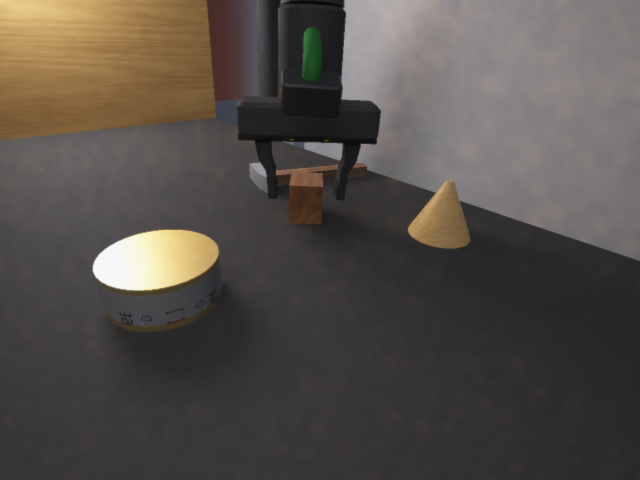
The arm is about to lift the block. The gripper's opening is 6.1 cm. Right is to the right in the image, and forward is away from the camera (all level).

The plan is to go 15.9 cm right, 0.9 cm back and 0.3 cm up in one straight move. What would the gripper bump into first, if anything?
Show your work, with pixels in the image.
Path of the gripper's tip: (306, 195) to (457, 202)
Height above the table: 3.3 cm to 3.6 cm
After 1.3 cm, a finger hits the block at (289, 194).
Answer: The block
